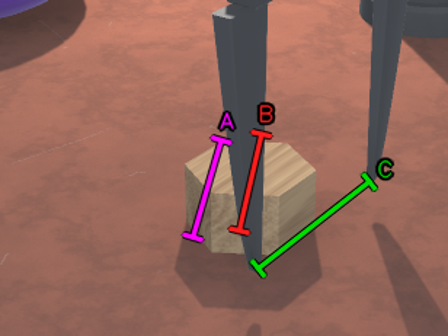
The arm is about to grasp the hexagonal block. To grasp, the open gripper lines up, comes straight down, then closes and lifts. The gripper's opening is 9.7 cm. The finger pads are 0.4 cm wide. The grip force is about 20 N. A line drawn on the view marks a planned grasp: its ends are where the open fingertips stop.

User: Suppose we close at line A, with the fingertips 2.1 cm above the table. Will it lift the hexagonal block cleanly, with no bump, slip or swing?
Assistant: No
